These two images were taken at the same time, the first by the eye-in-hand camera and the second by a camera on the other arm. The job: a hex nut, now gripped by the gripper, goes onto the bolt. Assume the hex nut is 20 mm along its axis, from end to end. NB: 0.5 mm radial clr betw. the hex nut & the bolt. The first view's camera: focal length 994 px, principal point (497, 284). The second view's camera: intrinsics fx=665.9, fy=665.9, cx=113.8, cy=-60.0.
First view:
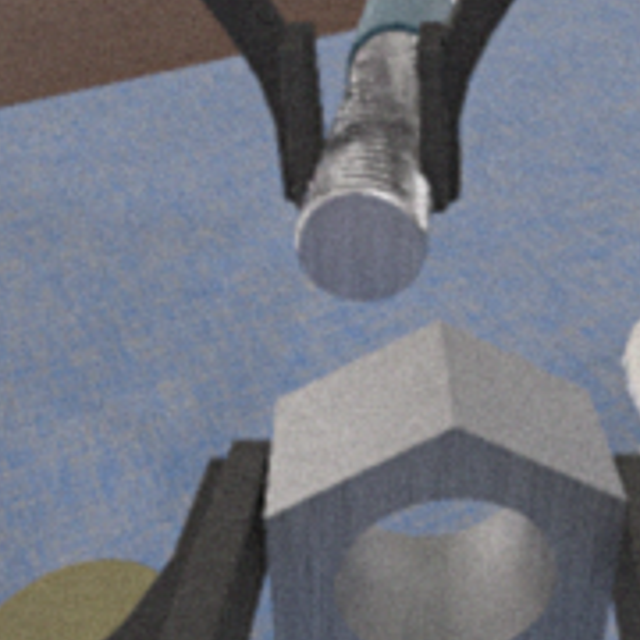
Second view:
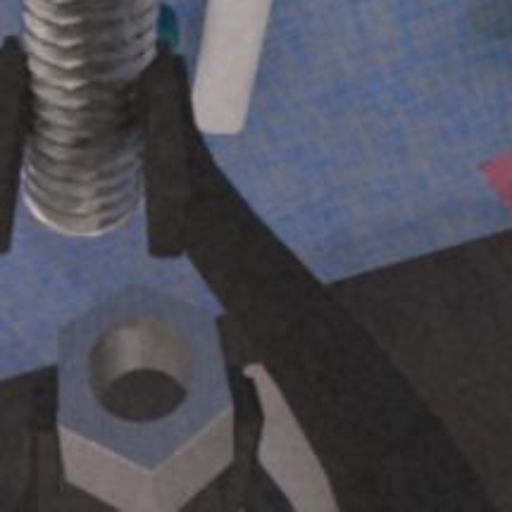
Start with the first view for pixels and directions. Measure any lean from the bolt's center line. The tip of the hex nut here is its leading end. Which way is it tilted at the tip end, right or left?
left
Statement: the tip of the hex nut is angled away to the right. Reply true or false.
false
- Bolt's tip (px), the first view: (360, 248)
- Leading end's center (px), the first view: (433, 464)
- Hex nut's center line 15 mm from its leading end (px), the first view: (443, 549)
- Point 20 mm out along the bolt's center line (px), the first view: (347, 308)
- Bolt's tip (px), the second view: (82, 189)
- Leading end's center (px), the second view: (140, 365)
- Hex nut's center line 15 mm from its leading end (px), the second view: (143, 405)
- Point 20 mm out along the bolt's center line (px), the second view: (79, 262)
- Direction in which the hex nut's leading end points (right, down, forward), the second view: [-0.07, -0.91, -0.41]
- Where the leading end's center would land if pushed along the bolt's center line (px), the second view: (158, 184)
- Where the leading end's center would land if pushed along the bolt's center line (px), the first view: (445, 257)
